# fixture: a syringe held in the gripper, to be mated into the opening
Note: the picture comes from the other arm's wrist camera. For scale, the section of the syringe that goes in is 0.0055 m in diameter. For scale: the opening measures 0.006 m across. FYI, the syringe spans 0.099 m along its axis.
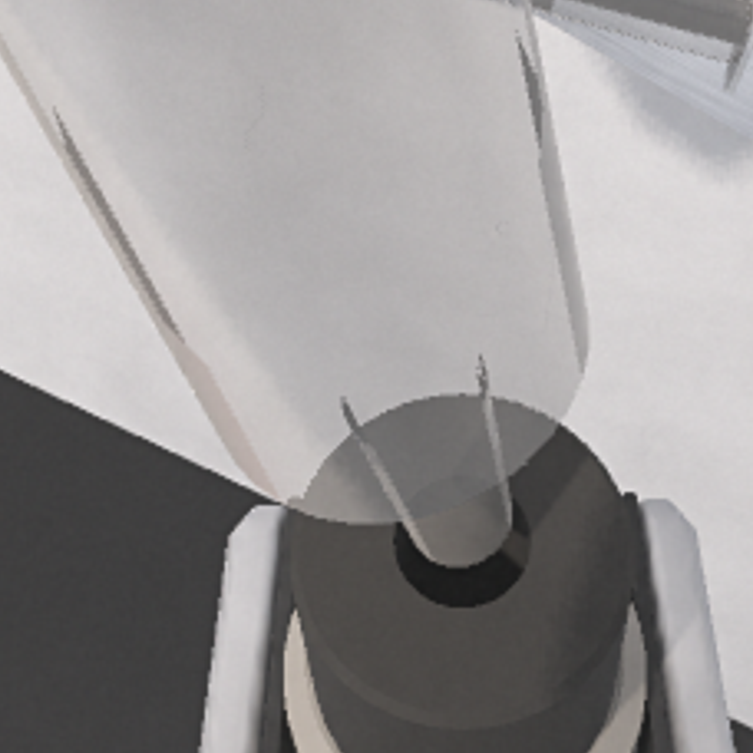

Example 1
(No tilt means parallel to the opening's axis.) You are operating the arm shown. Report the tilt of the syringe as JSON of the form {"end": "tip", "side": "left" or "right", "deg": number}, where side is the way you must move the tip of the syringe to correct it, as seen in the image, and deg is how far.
{"end": "tip", "side": "left", "deg": 9.8}
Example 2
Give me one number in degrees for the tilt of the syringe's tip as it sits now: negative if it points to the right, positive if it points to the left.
-9.8°
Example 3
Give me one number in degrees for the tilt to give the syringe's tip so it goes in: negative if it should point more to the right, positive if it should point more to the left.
+9.8°
